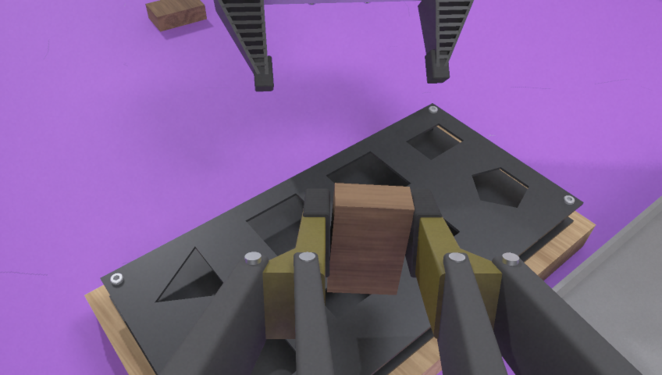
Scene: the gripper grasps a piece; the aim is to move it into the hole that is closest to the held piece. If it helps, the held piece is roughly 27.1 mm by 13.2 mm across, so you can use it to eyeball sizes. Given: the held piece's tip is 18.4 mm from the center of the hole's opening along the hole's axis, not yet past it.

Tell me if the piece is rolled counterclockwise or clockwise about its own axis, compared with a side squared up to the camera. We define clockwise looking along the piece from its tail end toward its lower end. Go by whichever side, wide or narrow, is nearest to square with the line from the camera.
counterclockwise
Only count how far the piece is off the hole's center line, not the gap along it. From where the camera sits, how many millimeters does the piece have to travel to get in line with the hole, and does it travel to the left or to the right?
3.4 mm, to the left
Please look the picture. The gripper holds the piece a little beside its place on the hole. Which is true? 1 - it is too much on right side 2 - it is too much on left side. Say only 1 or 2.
1
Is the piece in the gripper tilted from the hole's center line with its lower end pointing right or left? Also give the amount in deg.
left, 1 degree
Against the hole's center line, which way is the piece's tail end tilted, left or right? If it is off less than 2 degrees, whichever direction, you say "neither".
neither
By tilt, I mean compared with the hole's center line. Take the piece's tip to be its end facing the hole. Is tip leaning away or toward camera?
toward
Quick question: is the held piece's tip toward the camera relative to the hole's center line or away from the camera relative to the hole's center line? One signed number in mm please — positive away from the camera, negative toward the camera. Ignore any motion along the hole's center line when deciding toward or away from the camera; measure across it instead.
-7.9
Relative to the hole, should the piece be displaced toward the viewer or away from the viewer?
Away from the viewer
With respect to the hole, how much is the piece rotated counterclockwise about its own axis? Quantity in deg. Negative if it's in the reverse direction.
-39
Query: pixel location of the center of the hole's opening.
(351, 289)
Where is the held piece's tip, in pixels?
(360, 281)
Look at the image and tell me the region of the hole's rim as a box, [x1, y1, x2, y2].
[315, 262, 386, 318]
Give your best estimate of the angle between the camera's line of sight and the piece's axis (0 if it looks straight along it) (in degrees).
44 degrees
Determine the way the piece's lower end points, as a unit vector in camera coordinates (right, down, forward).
[-0.07, 0.80, 0.59]
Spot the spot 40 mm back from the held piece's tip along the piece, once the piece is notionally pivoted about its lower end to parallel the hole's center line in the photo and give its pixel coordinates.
(369, 214)
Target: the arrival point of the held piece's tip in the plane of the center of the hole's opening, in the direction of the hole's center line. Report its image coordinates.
(357, 306)
